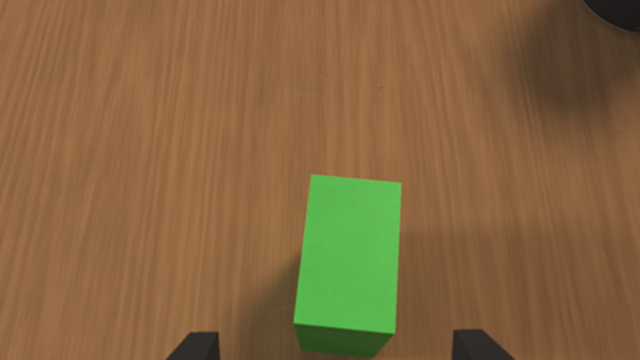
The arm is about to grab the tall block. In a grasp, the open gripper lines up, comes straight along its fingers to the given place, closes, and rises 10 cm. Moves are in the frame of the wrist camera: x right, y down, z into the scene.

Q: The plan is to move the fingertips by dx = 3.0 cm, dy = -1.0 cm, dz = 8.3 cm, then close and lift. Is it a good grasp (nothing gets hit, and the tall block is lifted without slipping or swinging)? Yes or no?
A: No
